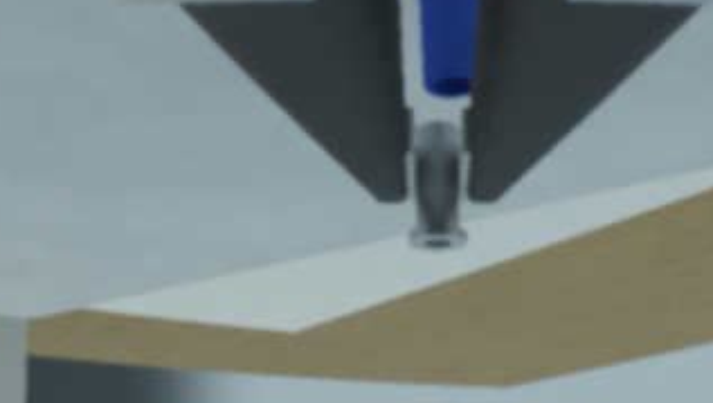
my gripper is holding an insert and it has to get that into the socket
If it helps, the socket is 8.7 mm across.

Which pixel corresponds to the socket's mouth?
(453, 86)
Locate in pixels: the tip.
(437, 129)
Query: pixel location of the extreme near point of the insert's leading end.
(436, 120)
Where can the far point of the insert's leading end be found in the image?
(438, 137)
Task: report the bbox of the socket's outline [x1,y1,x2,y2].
[431, 76, 475, 96]
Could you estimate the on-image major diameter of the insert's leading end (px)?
42 px
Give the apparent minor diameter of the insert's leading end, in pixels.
17 px
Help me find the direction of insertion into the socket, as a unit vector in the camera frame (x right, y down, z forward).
[-0.08, -0.95, 0.30]
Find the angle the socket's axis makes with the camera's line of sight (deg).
64°
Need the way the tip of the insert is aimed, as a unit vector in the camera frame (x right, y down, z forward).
[-0.03, -0.95, 0.31]
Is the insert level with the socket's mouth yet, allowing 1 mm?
No
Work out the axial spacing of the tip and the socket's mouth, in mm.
8.8 mm
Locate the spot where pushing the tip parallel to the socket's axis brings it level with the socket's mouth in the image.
(434, 88)
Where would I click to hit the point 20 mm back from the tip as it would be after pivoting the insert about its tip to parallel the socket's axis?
(443, 229)
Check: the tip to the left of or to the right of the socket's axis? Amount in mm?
Left, 3.6 mm
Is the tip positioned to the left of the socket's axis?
Yes
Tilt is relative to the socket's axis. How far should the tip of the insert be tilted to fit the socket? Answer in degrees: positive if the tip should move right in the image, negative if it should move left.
-3°
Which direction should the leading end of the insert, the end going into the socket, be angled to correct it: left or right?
left
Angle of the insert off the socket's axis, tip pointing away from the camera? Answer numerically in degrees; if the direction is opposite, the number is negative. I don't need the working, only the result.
0
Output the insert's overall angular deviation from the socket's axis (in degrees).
3°
